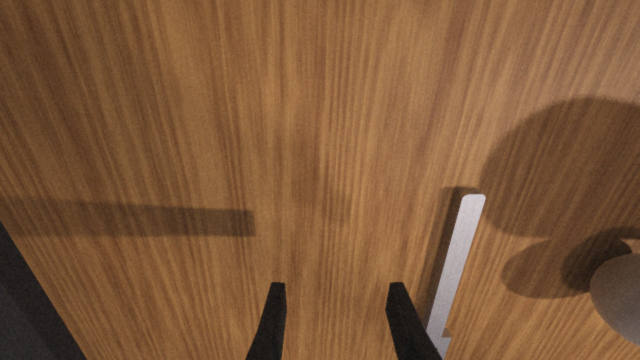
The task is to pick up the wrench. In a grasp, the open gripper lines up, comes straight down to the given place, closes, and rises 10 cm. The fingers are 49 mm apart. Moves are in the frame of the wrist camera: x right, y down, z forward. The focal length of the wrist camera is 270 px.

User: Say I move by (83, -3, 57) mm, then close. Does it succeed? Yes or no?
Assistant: Yes

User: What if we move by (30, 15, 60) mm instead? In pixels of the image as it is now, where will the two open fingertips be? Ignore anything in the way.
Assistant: (339, 280) and (408, 280)

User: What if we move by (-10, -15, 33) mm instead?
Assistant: (276, 247) and (357, 247)

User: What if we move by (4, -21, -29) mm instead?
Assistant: (286, 272) and (415, 272)

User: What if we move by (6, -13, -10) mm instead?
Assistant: (297, 276) and (406, 276)

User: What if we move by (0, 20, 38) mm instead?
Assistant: (293, 301) and (372, 301)

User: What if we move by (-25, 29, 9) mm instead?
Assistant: (240, 346) and (335, 345)

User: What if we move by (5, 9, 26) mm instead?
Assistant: (299, 293) and (384, 293)
